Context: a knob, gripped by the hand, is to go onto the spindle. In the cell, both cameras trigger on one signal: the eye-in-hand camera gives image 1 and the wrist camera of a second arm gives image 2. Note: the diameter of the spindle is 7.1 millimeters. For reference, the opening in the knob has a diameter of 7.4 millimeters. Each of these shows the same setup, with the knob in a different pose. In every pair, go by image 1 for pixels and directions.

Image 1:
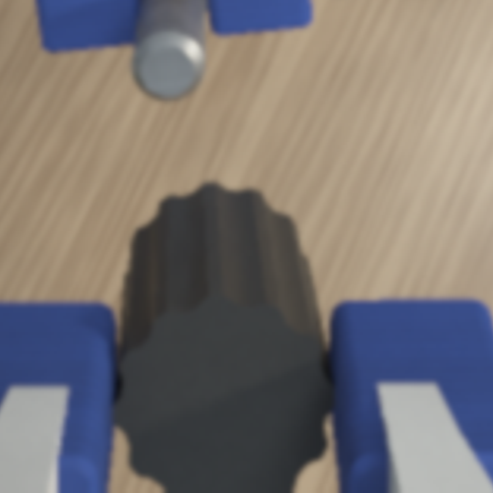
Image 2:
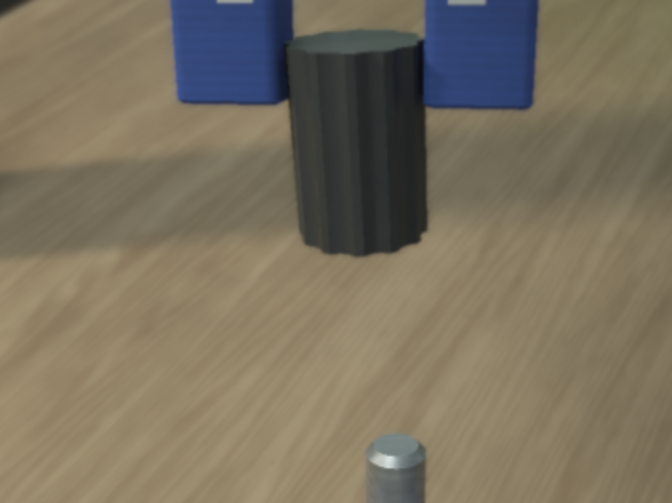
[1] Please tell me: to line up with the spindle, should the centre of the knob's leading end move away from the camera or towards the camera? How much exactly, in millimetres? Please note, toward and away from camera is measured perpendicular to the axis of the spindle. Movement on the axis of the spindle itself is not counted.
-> 7.5 mm towards
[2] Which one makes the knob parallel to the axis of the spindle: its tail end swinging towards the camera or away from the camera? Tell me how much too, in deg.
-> 7 deg away
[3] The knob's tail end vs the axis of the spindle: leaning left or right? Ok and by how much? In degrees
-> 1 deg right
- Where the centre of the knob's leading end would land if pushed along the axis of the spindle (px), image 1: [216, 146]
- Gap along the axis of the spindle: 23.3 mm

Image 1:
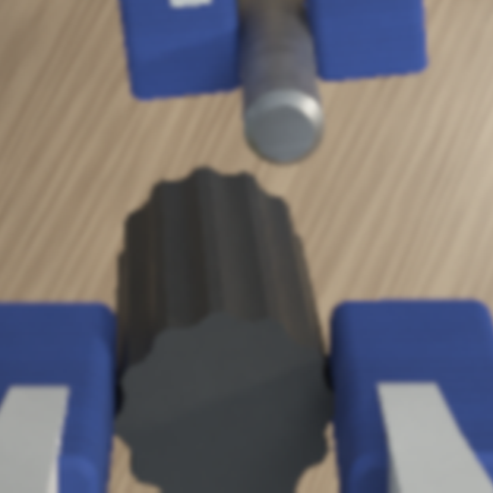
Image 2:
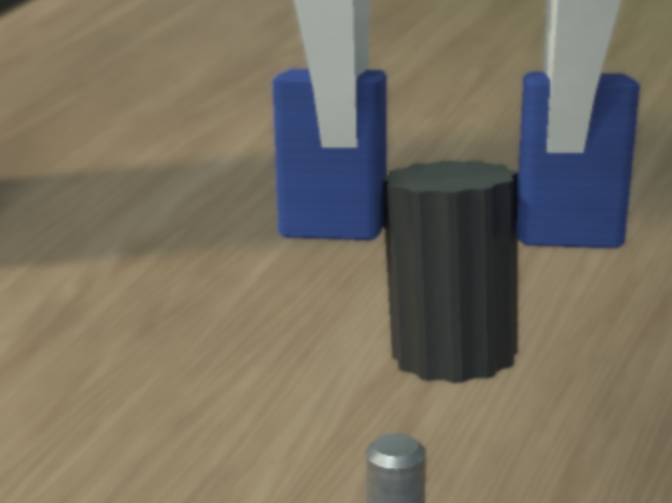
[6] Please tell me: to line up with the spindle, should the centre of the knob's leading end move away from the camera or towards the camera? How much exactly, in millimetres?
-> 5.8 mm towards
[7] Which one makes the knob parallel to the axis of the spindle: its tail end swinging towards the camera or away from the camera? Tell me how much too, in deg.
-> 1 deg away
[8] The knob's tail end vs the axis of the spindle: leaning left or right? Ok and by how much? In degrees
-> 3 deg right
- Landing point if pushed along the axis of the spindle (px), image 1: [210, 198]
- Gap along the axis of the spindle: 9.0 mm

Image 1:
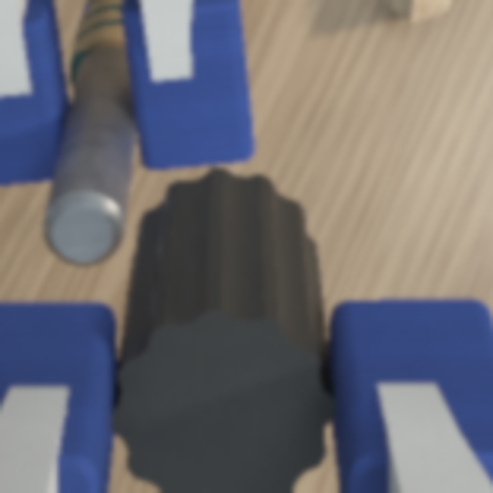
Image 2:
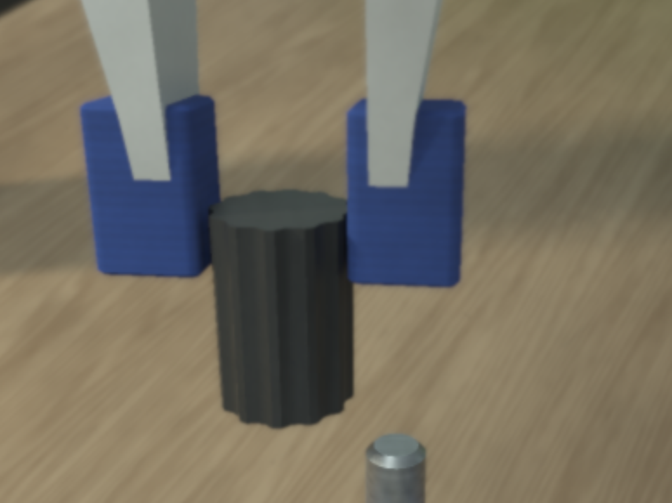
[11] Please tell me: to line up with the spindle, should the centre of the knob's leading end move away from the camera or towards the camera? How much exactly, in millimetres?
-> 2.9 mm away
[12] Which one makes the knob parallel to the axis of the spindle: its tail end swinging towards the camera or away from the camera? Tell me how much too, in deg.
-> 2 deg away
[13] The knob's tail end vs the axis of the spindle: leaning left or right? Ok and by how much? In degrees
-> 1 deg left
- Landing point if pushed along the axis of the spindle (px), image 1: [224, 213]
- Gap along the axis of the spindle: 6.9 mm

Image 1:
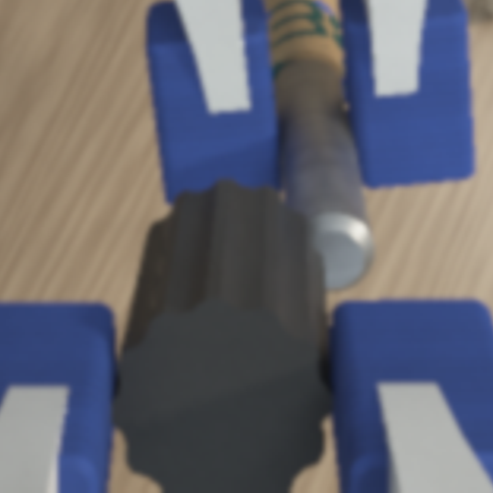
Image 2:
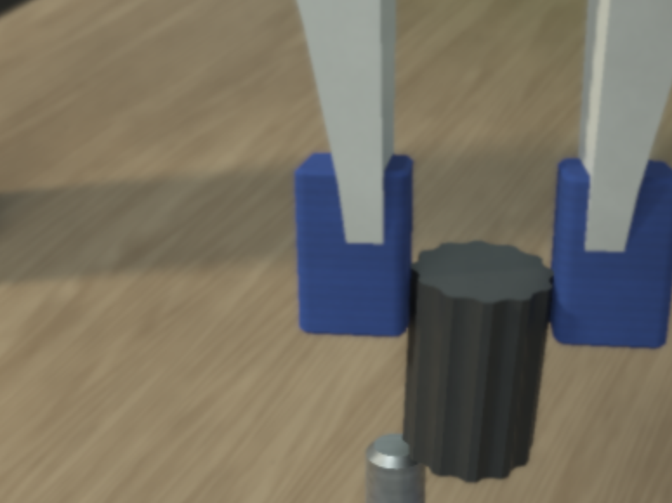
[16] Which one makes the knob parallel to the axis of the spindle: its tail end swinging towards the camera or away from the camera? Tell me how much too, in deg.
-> 7 deg away
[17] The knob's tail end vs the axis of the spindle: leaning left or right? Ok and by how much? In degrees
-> 2 deg left
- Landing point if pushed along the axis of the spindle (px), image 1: [231, 261]
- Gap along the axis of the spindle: 1.0 mm

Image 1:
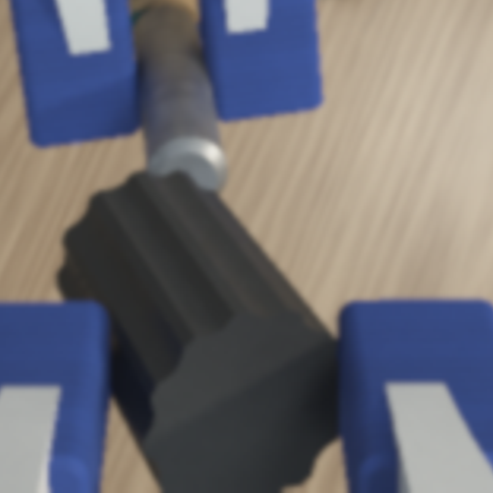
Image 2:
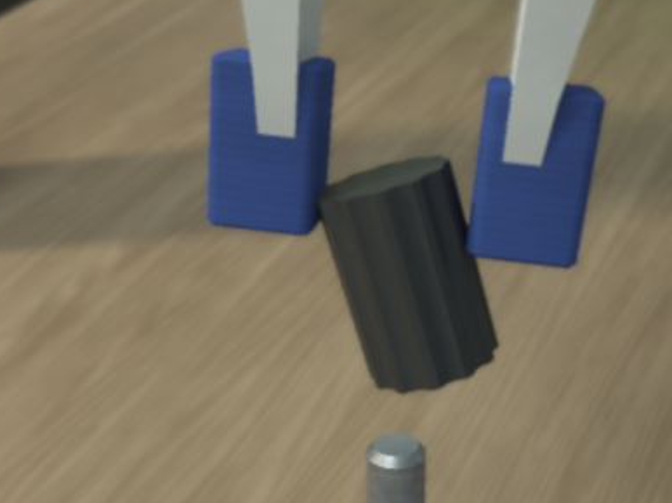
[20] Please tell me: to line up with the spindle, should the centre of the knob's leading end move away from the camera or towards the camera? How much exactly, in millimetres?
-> 0.7 mm towards
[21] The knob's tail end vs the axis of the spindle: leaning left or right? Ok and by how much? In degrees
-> 16 deg right
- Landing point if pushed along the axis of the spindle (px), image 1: [140, 193]
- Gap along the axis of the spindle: 10.4 mm
